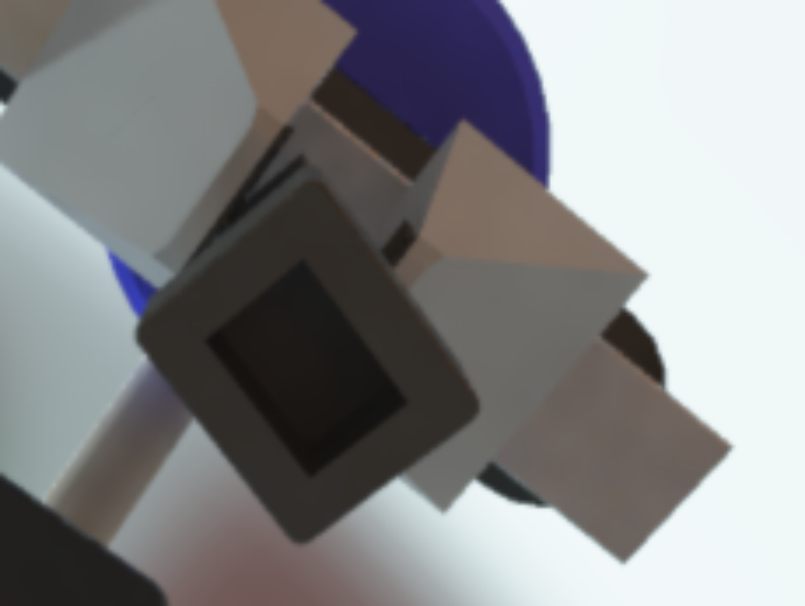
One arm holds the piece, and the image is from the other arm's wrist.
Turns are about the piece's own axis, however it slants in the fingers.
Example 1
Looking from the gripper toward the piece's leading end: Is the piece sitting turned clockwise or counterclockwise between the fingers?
Counterclockwise
